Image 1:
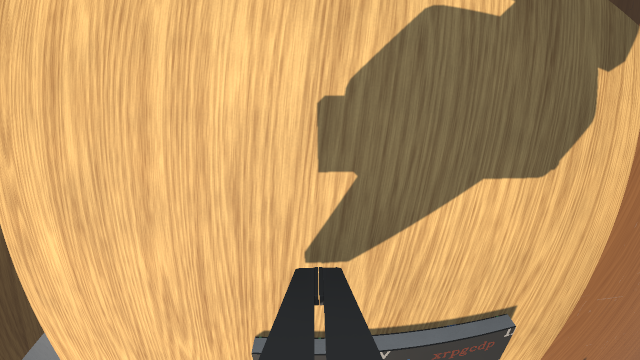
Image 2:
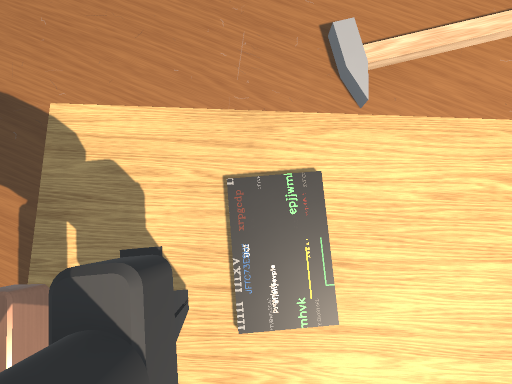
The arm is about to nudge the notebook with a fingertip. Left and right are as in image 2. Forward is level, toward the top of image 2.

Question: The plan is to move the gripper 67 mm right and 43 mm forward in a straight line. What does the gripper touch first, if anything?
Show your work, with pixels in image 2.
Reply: Path of the gripper's tip: (185, 299) to (262, 248)
Height above the table: 5 mm to 5 mm
After 48 mm, a finger hits the notebook at (234, 267).
Answer: The notebook
